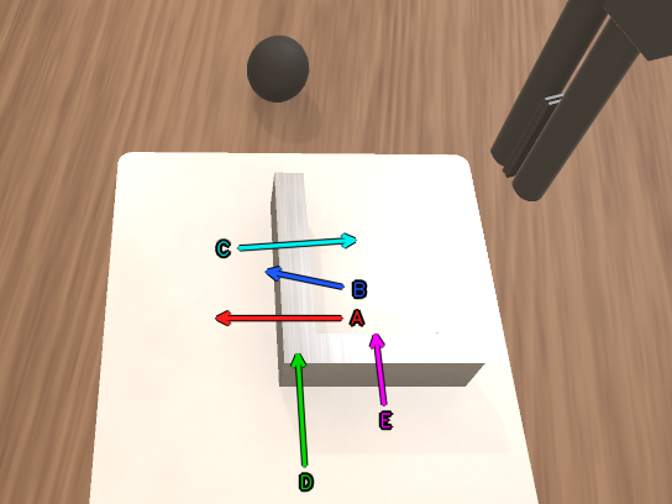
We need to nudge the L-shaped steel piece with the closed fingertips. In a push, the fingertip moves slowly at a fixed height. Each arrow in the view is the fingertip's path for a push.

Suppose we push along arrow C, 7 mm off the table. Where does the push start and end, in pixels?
From (240, 248) to (353, 240)

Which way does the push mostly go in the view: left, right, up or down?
right

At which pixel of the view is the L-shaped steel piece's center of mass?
(331, 309)

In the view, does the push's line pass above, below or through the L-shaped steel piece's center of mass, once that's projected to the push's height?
Above it

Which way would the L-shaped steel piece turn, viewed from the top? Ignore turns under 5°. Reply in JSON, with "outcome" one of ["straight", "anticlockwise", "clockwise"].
{"outcome": "clockwise"}
